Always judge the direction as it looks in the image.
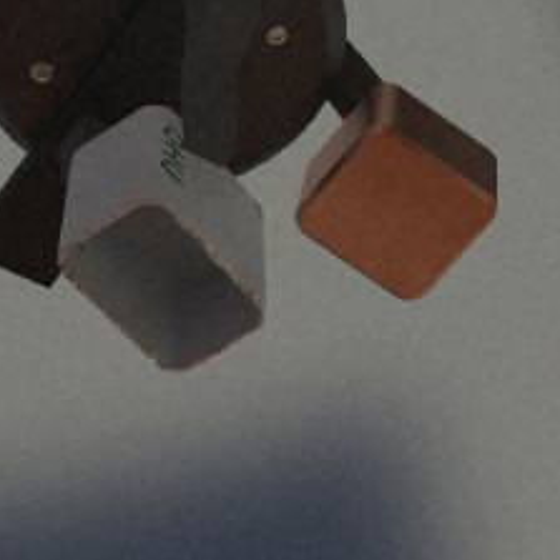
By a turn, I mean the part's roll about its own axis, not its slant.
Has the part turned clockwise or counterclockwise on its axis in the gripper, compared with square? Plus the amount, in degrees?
clockwise, 20 deg

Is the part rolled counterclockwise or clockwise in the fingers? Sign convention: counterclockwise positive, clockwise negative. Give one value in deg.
-20
